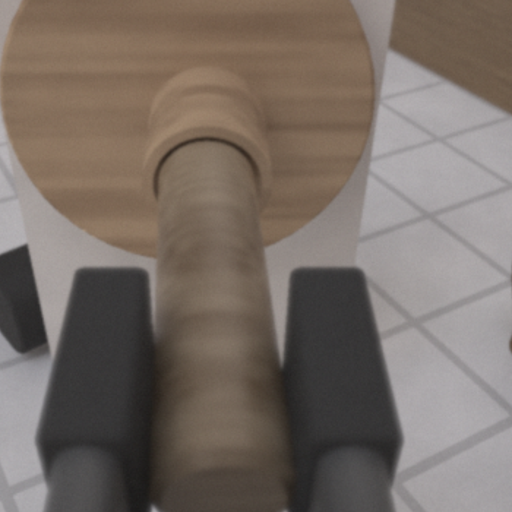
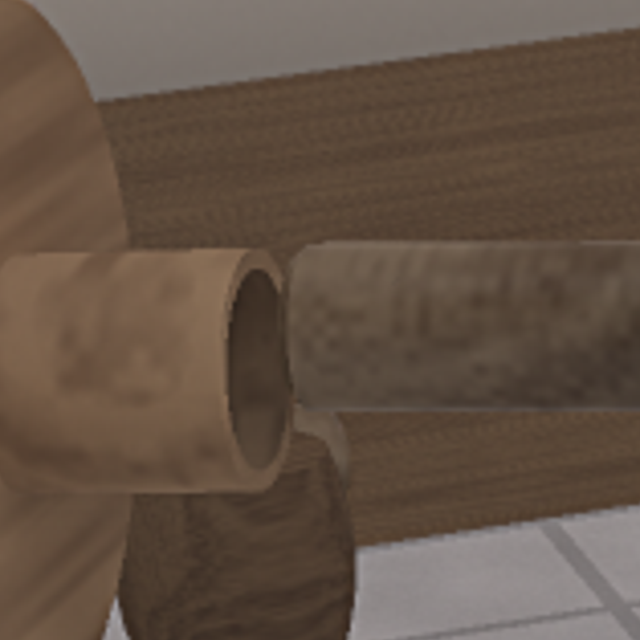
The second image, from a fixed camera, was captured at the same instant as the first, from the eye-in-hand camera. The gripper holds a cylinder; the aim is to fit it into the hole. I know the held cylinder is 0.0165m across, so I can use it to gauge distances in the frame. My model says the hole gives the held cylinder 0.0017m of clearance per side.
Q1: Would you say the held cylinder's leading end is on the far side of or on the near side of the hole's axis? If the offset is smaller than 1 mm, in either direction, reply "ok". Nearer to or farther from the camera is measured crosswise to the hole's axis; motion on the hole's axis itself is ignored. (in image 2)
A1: Near side

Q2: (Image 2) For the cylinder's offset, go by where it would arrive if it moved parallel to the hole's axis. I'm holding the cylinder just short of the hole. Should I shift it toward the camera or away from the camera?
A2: I should shift it away from the camera.

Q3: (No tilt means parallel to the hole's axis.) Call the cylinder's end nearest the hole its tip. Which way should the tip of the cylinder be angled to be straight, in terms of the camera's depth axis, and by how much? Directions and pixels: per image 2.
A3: Away from the camera, 1.9°

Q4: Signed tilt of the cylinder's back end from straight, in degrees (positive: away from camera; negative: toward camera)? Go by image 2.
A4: +1.9°

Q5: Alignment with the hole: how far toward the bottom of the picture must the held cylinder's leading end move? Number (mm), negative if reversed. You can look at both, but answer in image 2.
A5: 4.0

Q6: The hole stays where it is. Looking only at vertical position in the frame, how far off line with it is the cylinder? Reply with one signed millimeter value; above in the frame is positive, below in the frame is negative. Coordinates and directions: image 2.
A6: +4.0 mm
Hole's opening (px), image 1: [207, 185]
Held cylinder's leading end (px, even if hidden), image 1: [206, 179]
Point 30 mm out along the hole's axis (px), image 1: [208, 291]
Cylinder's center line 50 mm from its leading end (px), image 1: [218, 402]
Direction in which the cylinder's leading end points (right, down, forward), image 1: [-0.04, -0.67, 0.74]
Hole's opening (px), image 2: [258, 369]
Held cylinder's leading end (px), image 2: [297, 327]
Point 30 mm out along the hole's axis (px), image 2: [550, 363]
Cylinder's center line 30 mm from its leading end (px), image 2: [592, 326]
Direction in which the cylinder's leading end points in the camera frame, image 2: [-0.97, 0.04, 0.24]
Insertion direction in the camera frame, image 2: [-0.96, 0.06, 0.27]
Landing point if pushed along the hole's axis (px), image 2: [254, 328]
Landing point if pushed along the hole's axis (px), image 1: [206, 165]
